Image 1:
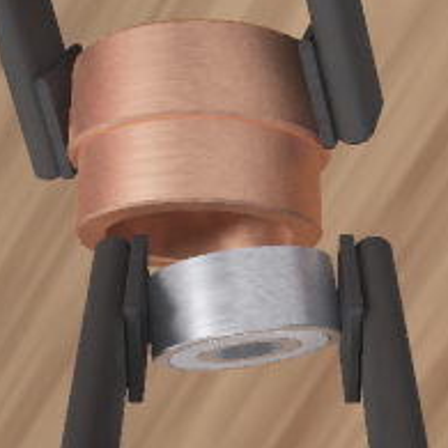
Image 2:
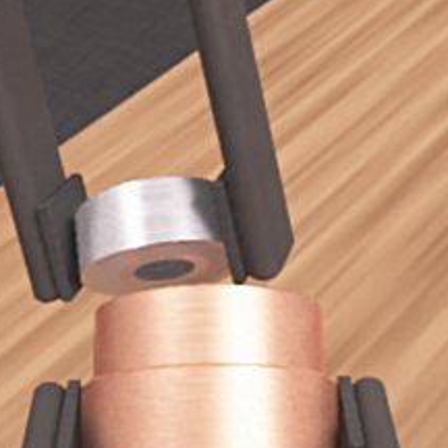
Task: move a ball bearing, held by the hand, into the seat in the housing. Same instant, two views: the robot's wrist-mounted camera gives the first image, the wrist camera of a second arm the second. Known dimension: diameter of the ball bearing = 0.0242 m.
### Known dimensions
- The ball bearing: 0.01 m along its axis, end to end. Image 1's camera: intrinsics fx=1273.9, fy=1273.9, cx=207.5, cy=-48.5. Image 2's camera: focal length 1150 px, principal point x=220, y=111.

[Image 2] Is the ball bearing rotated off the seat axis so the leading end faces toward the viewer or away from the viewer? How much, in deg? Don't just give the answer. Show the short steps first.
Leading end at x=164, y=270
10 mm back along its center line: x=156, y=206
If it were straight, that would be at x=164, y=204
The difference has a component of 1.2 px away from the viewer
At about 2.14 px/mm, that's 1.2 / 2.14 = 0.6 mm
Its rear end leans asin(0.6 / 10) = 3° that way, so its leading end points toward the viewer
=> 3 degrees toward
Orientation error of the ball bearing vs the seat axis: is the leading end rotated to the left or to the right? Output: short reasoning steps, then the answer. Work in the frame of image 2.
Leading end at x=164, y=270
10 mm back along its center line: x=156, y=206
If it were straight, that would be at x=164, y=204
The difference has a component of 8.4 px to the left
At about 6.72 px/mm, that's 8.4 / 6.72 = 1.2 mm
Its rear end leans asin(1.2 / 10) = 7° that way, so its leading end points to the right
=> right
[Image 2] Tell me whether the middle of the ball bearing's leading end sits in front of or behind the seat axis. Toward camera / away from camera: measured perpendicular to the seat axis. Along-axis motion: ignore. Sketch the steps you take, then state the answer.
Image 2: leading end at x=164, y=270, seat at x=208, y=312
Image 1: leading end at x=237, y=273, seat at x=198, y=238
Let g be the gap along the axis, d the offset away from image 2's camera, and s the offset to the right in image 2
s ≈ -6.4 mm
In image 2 it looks 6.1 mm out along the axis: 0.97 g - 0.23 d = 6.1
In image 1 it looks 4.3 mm out along the axis: 0.96 g + 0.25 d + 0.1 s = 4.3
Solving: g = 5.7 mm, d = -2.3 mm
=> in front
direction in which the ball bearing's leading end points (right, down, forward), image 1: [-0.13, -0.87, 0.47]
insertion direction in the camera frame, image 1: [0.01, -0.88, 0.48]
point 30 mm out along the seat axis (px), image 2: x=205, y=122
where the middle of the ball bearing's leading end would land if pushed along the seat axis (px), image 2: x=164, y=309
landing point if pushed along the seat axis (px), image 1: x=237, y=229
